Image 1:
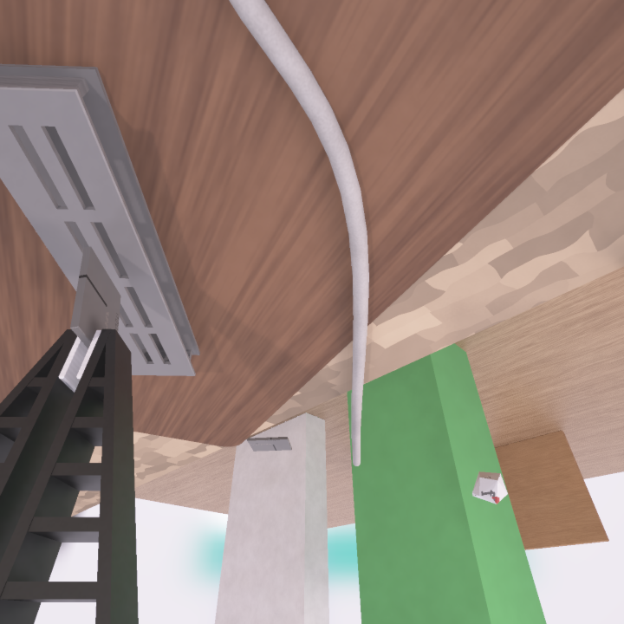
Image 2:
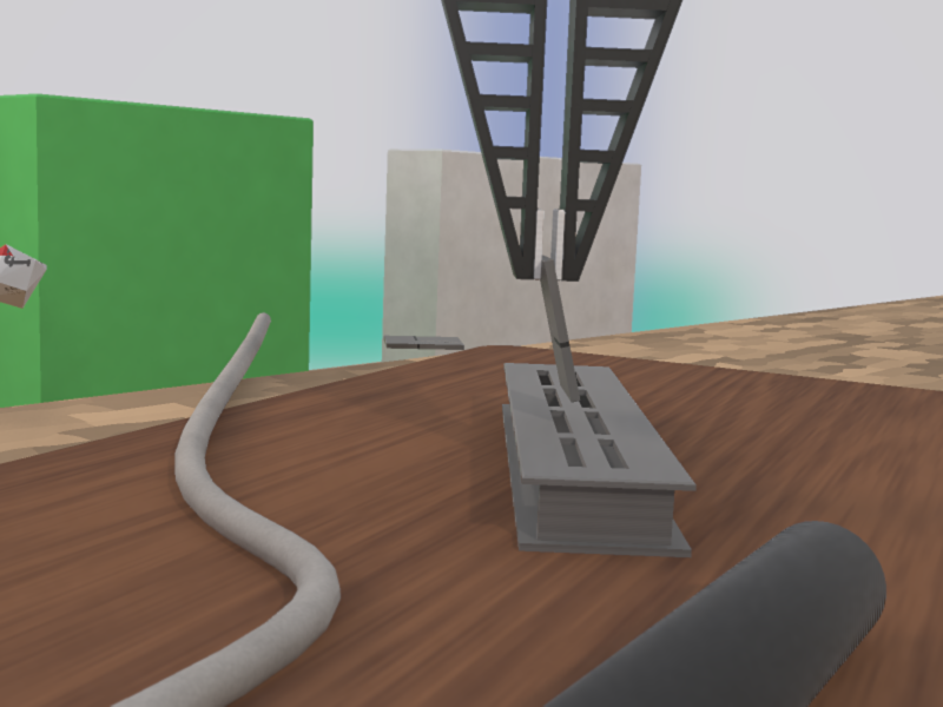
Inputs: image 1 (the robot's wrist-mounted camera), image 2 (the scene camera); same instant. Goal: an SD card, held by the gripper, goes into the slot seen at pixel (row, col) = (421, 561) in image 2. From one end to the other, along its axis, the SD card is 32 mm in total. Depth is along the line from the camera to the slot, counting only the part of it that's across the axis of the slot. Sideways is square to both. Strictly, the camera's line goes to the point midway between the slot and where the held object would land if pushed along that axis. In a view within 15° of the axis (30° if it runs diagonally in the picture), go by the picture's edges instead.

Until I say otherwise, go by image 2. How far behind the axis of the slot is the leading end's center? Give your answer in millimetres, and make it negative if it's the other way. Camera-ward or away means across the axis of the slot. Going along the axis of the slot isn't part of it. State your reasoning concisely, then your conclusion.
Image 2: leading end at [569, 393], slot at [561, 421]
Image 1: leading end at [103, 273], slot at [111, 252]
Let g be the gap along the axis, d the offset away from image 2's camera, and s the offset to the right in image 2
s ≈ 1.7 mm
In image 2 it looks 6.6 mm out along the axis: 0.98 g + 0.2 d = 6.6
In image 1 it looks 0.7 mm across the axis (right is positive): 0.51 d - 0.86 s = 0.7
Solving: g = 5.9 mm, d = 4.2 mm
Answer: 4.2
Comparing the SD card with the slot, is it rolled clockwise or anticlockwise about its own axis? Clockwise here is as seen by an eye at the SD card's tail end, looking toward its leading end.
anticlockwise
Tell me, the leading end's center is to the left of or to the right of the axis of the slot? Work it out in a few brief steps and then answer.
Leading end at [569, 393], slot at [561, 421]
Gap along the axis ≈ 5.9 mm
Pushed straight in, it lands at [568, 417]
Its miss has a component of 7.4 px to the right
Scale that way ≈ 4.34 px/mm
Offset = 7.4 / 4.34 = 1.7 mm
Answer: right
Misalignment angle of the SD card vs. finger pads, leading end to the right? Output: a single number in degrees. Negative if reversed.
14
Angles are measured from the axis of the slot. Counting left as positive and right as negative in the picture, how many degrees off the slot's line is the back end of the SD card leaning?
14°
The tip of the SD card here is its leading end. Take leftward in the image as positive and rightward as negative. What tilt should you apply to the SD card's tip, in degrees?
14°
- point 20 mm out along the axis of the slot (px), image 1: [89, 296]
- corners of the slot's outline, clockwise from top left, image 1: [90, 222], [101, 222], [129, 278], [119, 278]
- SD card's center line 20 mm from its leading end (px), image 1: [98, 319]
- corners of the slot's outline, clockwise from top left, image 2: [549, 410], [564, 410], [573, 433], [557, 432]
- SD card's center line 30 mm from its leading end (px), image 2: [545, 266]
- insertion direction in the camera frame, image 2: [-0.04, 0.99, 0.15]
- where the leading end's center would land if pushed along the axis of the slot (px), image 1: [109, 261]
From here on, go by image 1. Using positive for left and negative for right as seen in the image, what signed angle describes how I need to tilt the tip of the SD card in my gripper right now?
-12°
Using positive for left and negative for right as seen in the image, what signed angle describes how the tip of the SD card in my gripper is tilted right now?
12°
